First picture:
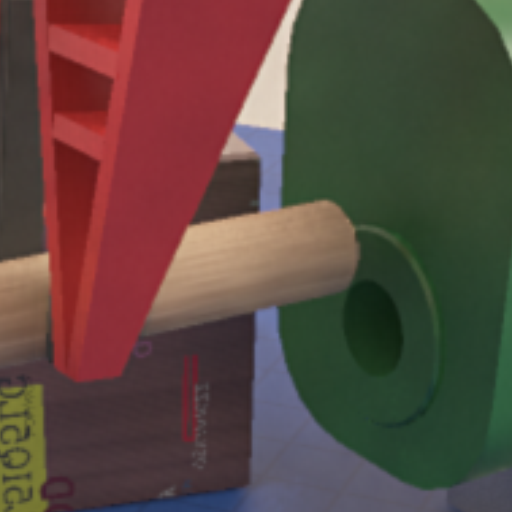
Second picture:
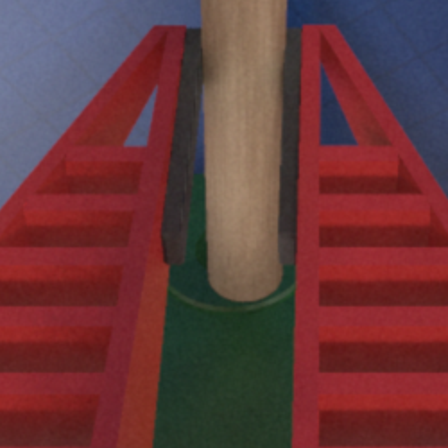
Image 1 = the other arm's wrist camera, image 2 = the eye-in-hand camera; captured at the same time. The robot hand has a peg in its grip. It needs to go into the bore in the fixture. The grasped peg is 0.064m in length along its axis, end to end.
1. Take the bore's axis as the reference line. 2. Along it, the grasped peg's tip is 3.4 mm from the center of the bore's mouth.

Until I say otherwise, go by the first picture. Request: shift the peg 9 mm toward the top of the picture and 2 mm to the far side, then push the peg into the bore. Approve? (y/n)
No. That move goes the wrong way. Shift the peg 9 mm toward the bottom of the picture and 2 mm to the far side. Then guide it straight in.
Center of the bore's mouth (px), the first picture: (372, 329)
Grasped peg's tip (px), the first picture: (339, 245)
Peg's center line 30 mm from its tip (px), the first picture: (76, 300)
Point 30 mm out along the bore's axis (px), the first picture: (122, 392)
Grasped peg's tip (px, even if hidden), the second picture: (245, 280)
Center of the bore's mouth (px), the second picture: (233, 248)
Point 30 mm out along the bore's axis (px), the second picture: (229, 60)
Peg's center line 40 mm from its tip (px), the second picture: (243, 10)
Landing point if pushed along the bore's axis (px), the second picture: (245, 300)
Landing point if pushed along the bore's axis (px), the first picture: (366, 239)
